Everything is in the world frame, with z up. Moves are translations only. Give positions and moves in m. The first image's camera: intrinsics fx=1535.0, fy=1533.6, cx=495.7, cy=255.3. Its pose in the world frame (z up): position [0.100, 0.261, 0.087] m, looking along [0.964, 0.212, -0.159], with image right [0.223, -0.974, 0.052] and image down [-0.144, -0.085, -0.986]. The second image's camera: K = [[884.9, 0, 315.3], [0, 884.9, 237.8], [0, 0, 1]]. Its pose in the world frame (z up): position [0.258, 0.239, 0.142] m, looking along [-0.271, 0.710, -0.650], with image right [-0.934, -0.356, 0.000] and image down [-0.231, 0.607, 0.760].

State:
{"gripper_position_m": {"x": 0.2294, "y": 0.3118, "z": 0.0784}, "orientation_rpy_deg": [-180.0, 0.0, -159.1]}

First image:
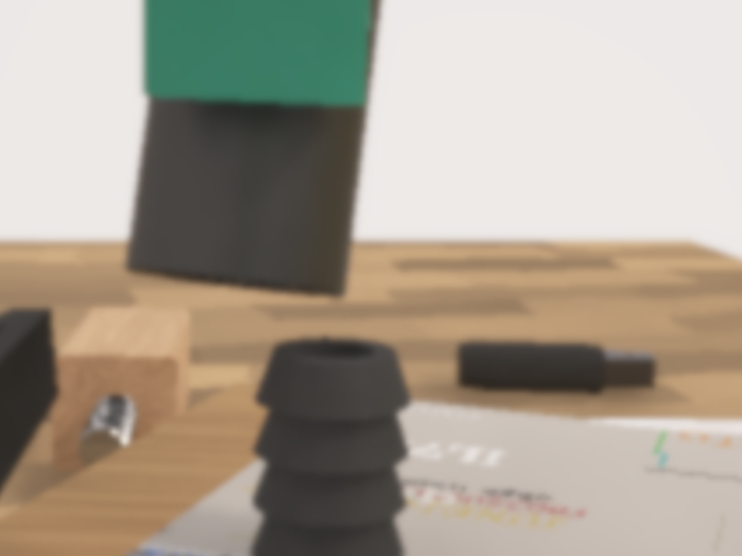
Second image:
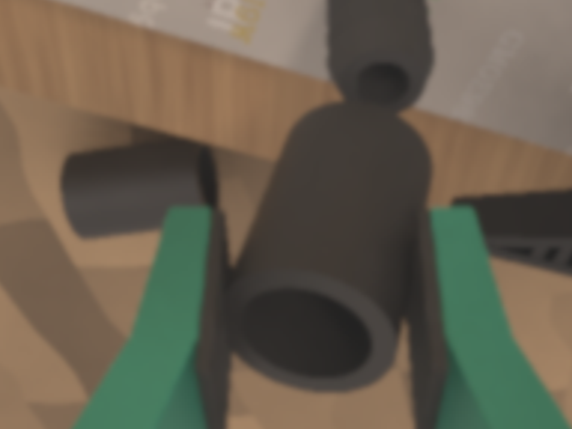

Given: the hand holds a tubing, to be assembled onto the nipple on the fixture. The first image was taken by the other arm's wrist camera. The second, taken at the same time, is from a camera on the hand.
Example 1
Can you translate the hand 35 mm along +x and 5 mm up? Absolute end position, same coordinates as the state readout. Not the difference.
{"x": 0.2644, "y": 0.3118, "z": 0.0834}
